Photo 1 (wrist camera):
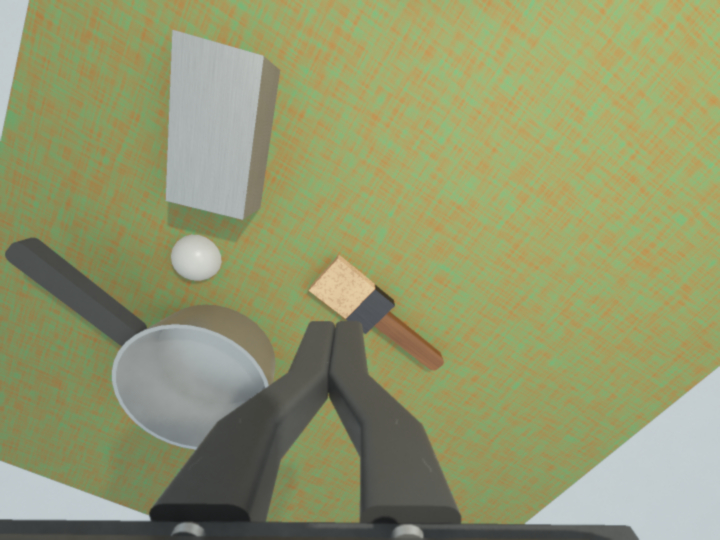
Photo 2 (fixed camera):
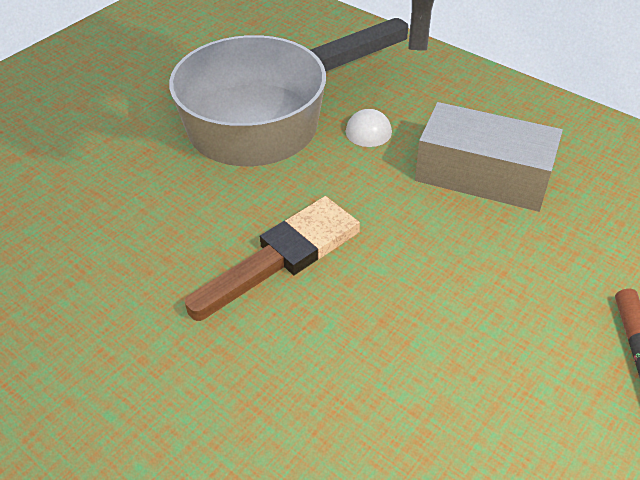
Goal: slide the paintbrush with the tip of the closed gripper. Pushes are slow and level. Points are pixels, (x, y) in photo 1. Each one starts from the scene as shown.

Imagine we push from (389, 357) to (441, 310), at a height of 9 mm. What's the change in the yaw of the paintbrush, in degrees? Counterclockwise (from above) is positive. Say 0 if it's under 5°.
40

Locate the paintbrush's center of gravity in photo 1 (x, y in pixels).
(375, 313)

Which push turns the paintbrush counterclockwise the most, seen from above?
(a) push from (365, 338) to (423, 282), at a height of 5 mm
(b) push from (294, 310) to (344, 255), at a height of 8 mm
(a)

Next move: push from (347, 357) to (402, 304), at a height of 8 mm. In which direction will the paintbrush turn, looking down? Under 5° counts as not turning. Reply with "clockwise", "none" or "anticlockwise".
anticlockwise

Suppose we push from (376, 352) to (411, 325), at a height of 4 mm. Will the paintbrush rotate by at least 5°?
Yes.

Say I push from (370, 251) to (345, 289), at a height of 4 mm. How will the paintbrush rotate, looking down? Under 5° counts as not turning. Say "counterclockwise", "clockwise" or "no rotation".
counterclockwise
